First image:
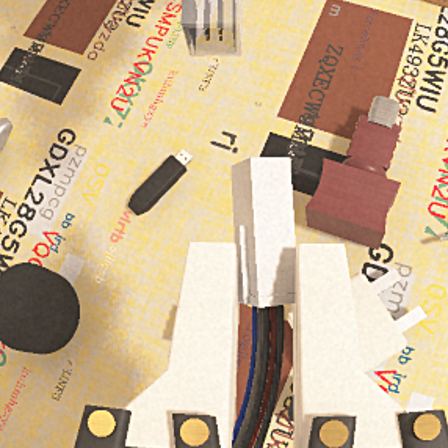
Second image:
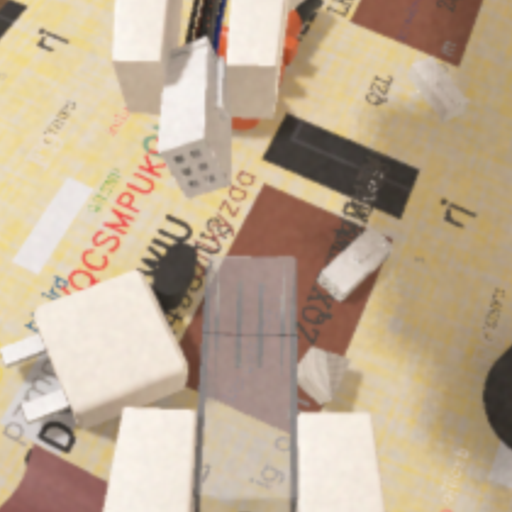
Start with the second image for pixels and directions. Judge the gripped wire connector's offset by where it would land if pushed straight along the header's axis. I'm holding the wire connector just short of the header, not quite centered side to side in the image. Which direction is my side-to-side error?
Leftward.

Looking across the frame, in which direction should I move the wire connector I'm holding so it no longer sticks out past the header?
To the right.

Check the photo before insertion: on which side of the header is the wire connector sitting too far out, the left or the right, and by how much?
The left, 9.6 mm

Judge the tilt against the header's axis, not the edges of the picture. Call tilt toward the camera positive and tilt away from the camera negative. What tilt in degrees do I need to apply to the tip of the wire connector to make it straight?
-7°

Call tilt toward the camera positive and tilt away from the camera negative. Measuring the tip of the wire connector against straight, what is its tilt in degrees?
+7°

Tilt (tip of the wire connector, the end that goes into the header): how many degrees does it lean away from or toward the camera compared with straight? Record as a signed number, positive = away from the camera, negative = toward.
-7°

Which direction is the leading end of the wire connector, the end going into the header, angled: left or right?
right

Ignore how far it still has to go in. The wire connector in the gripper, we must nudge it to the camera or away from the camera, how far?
To the camera, 4.0 mm.

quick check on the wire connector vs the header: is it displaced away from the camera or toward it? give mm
away from the camera, 4.0 mm
